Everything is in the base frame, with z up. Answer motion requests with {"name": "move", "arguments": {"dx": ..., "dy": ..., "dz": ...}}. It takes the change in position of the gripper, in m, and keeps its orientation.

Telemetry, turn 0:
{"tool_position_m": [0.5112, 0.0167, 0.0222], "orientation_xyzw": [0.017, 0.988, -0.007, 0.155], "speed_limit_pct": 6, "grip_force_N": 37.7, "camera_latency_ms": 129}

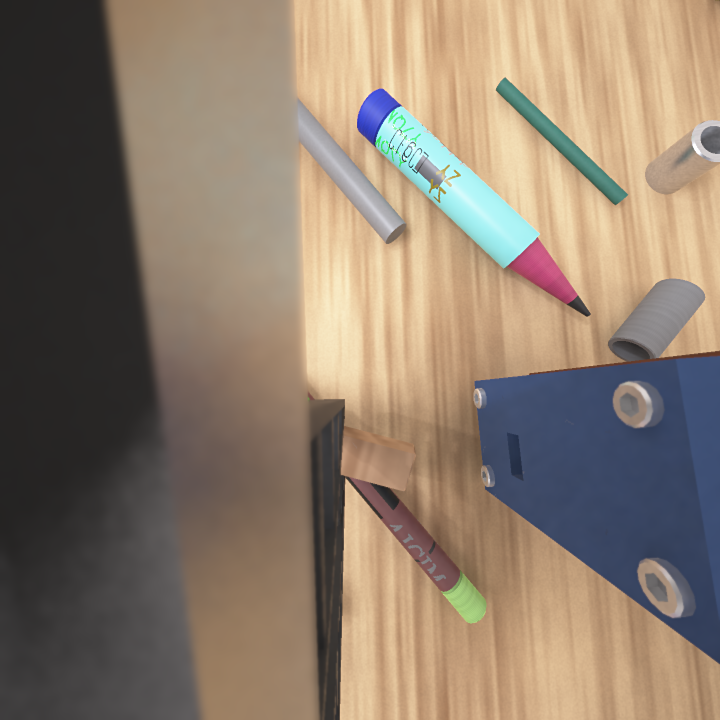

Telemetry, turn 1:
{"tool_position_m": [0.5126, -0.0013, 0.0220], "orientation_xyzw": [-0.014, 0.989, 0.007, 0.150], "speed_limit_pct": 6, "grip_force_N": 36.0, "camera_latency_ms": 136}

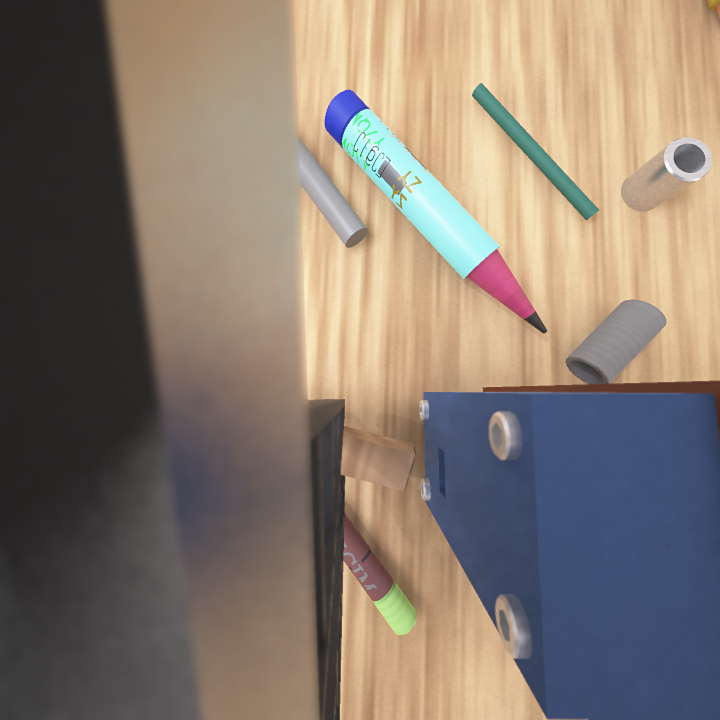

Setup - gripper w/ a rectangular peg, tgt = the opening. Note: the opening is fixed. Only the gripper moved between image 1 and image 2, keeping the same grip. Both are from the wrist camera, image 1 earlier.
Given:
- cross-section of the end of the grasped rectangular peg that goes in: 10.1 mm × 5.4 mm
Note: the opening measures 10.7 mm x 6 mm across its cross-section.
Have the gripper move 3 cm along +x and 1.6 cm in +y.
{"name": "move", "arguments": {"dx": 0.0300, "dy": 0.0160, "dz": 0.0000}}
